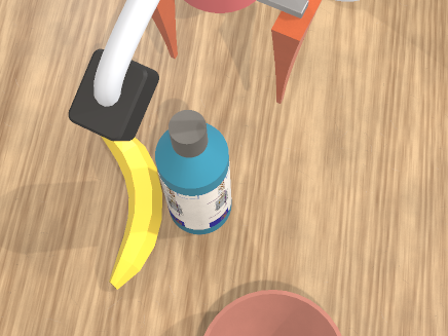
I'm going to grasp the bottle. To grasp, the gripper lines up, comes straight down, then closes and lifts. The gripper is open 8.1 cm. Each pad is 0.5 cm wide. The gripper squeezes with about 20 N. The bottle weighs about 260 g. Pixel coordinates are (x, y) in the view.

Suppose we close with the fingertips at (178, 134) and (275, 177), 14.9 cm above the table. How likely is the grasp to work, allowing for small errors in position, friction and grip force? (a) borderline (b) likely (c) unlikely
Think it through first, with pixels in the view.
Way in: a finger hits the bottle at (175, 124).
Answer: c
